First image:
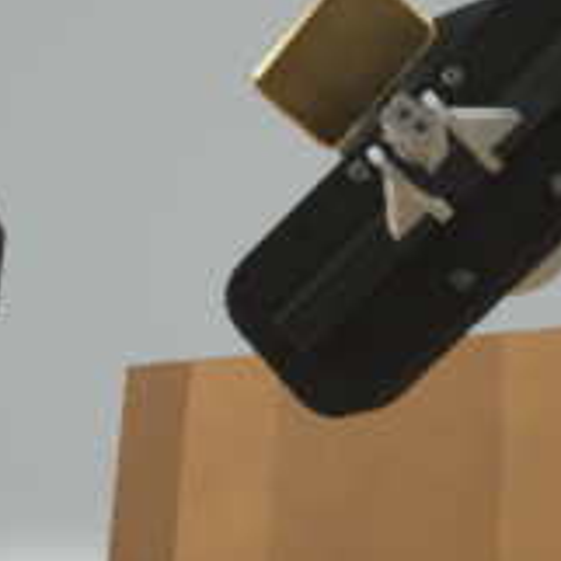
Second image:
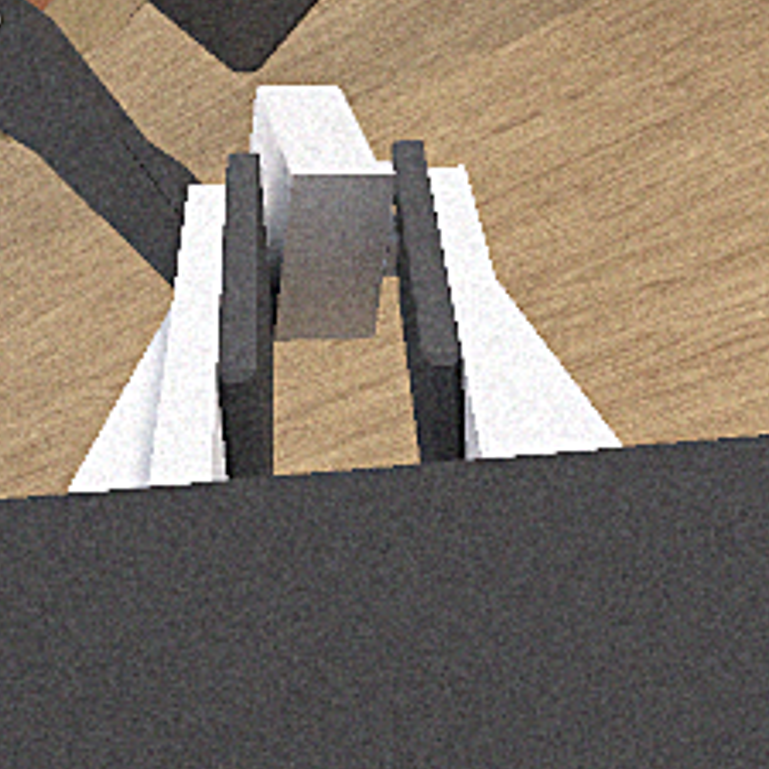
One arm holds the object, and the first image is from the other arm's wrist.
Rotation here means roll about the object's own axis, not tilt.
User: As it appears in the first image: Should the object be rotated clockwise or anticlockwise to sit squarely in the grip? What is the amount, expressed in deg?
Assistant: clockwise, 10°
